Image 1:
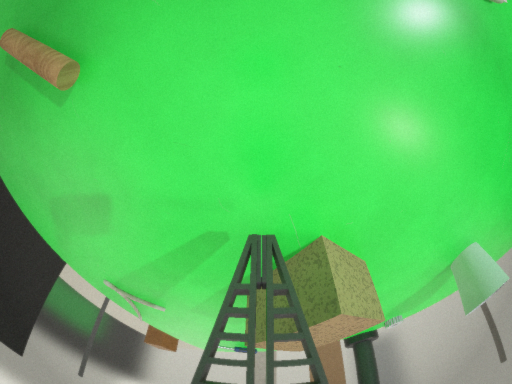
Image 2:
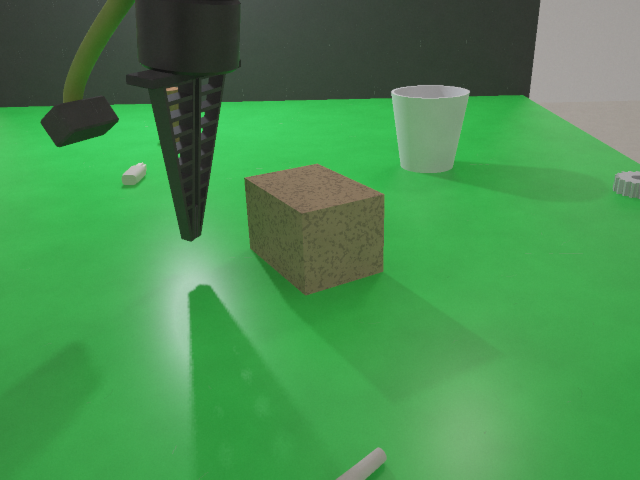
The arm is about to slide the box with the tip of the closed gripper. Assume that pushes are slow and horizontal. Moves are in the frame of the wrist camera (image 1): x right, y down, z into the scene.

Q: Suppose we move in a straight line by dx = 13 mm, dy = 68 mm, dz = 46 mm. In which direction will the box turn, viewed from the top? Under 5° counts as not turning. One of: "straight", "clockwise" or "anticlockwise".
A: anticlockwise

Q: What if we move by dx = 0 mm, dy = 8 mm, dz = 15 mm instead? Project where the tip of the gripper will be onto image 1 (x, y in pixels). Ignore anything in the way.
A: [261, 246]

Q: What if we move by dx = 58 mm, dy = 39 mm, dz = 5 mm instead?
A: [349, 290]
